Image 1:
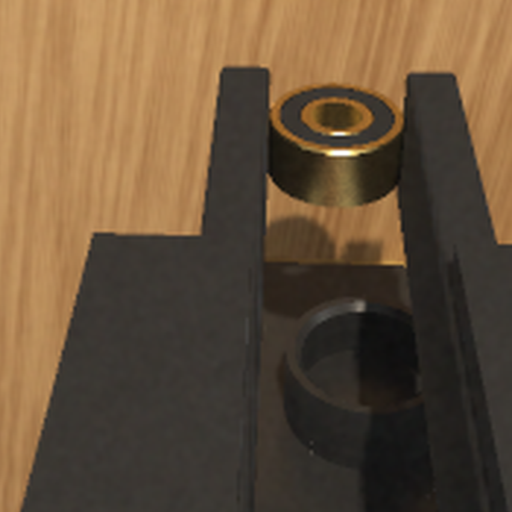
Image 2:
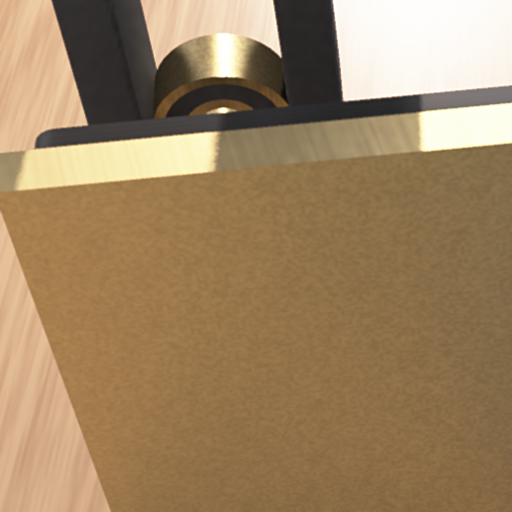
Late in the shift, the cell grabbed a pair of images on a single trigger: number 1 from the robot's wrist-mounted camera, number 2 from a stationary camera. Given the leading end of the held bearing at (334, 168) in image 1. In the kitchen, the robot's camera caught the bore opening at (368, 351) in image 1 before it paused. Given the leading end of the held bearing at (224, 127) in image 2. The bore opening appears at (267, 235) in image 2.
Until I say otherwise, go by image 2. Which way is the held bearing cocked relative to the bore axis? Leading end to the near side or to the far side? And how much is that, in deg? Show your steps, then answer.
Leading end at (224, 127)
10 mm back along its center line: (223, 80)
If it were straight, that would be at (223, 80)
The difference has a component of 0.0 px to the far side
At about 4.95 px/mm, that's 0.0 / 4.95 = 0.0 mm
Its back end leans asin(0.0 / 10) = 0° that way
So: 0°
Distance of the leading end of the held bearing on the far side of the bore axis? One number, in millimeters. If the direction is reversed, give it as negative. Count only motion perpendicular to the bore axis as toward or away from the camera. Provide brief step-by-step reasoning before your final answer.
Image 2: leading end at (224, 127), bore at (267, 235)
Image 1: leading end at (334, 168), bore at (368, 351)
Let g be the gap along the axis, d the offset away from image 2's camera, and s the offset to the right in image 2
s ≈ -5.5 mm
In image 2 it looks 15.8 mm out along the axis: 0.75 g - 0.66 d - 0.01 s = 15.8
In image 1 it looks 25.8 mm out along the axis: 0.74 g + 0.65 d + 0.15 s = 25.8
Solving: g = 28.5 mm, d = 8.5 mm
So: 8.5
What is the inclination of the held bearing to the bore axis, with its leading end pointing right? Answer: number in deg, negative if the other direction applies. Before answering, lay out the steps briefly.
Leading end at (224, 127)
10 mm back along its center line: (223, 80)
If it were straight, that would be at (223, 80)
The difference has a component of 0.0 px right
At about 6.8 px/mm, that's 0.0 / 6.8 = 0.0 mm
Its back end leans asin(0.0 / 10) = 0° that way
So: 0
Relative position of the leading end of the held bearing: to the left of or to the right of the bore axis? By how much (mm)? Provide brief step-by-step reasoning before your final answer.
Leading end at (224, 127), bore at (267, 235)
Gap along the axis ≈ 28.5 mm
Pushed straight in, it lands at (226, 278)
Its miss has a component of 42.6 px left
Scale that way ≈ 7.75 px/mm
Offset = 42.6 / 7.75 = 5.5 mm
So: left, 5.5 mm
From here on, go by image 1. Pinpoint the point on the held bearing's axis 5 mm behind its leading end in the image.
(335, 140)
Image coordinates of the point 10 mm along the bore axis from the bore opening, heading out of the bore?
(372, 300)
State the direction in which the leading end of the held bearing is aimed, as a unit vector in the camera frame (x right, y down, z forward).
[-0.02, 0.90, 0.44]
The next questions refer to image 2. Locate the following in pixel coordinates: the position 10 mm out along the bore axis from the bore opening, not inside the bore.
(265, 179)
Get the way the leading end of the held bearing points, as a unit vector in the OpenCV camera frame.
[0.12, 0.73, -0.67]
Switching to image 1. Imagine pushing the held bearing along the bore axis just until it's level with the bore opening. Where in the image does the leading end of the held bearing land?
(326, 316)
